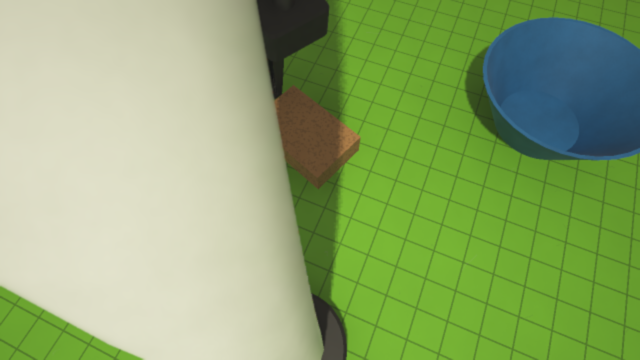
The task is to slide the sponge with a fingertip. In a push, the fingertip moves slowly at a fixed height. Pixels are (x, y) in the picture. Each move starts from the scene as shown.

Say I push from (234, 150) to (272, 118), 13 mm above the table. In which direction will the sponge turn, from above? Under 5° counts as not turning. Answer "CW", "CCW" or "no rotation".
CW

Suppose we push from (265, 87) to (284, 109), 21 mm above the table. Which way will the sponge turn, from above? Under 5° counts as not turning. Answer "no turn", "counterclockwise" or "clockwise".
no turn

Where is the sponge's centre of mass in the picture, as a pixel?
(305, 135)

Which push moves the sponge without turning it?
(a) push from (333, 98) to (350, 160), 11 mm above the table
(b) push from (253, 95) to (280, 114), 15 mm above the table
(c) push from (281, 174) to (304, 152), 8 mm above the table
(b)
